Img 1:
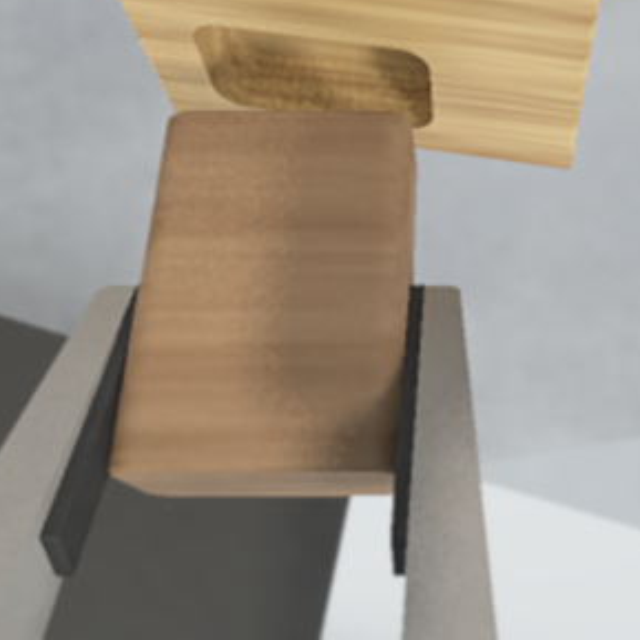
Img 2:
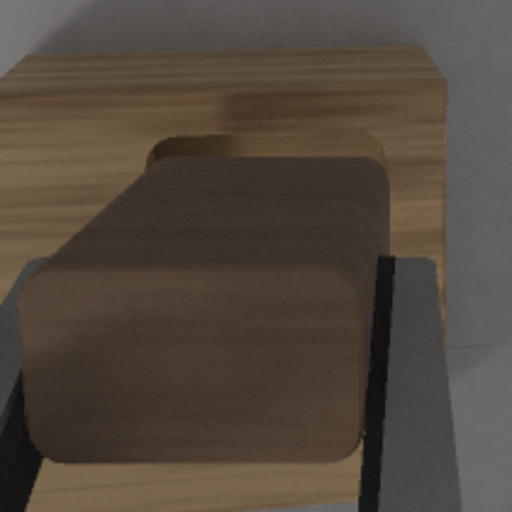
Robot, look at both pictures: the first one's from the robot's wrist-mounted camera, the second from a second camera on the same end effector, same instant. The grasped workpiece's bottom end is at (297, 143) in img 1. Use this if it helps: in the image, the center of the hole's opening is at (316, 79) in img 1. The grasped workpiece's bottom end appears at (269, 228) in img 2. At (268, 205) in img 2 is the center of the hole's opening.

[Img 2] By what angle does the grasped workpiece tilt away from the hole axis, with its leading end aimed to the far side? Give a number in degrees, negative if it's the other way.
2
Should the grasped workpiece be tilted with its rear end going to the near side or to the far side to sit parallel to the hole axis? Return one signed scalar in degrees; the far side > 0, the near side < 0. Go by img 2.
2
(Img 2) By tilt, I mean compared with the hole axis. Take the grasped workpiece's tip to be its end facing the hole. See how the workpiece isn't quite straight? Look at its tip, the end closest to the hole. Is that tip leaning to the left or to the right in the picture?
Right
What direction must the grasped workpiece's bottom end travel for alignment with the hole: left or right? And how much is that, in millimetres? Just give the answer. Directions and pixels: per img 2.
0 mm
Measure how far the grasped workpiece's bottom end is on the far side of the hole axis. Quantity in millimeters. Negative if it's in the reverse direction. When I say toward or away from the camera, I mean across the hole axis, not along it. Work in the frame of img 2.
0
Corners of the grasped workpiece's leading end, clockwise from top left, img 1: (165, 110), (407, 110), (415, 172), (200, 172)
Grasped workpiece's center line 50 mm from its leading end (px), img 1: (265, 481)
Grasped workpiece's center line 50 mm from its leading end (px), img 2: (192, 366)
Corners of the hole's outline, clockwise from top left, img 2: (143, 137), (385, 129), (386, 268), (151, 281)
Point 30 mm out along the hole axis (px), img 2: (266, 275)
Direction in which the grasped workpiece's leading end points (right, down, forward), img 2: [0.00, -0.14, 0.99]
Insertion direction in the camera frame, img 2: [-0.15, -0.19, 0.97]
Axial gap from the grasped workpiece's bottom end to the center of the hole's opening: 12 mm
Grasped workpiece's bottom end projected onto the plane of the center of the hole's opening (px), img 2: (269, 203)
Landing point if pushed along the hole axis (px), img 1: (316, 80)
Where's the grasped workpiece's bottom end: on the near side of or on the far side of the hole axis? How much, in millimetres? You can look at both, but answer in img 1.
0 mm
